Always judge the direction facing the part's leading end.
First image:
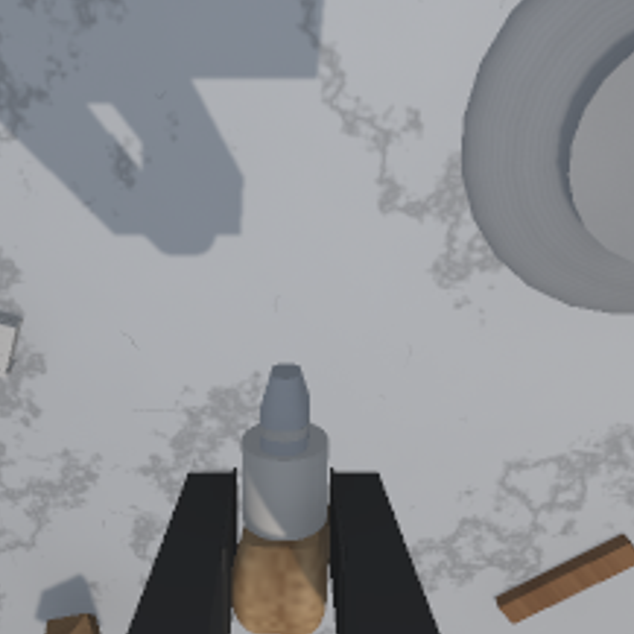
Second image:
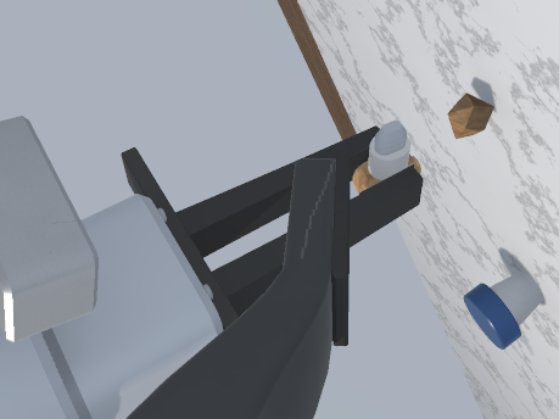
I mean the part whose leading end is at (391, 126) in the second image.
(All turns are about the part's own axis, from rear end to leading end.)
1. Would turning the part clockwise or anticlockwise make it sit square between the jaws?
Anticlockwise
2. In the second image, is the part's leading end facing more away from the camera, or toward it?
Toward
